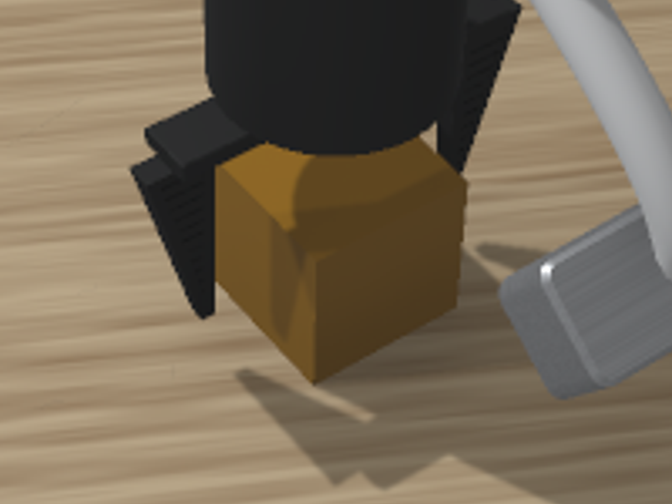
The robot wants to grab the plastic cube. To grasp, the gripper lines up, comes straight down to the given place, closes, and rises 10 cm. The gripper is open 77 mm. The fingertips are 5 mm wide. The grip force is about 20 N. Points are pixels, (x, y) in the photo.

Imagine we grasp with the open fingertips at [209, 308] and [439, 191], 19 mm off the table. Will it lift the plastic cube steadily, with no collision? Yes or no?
Yes
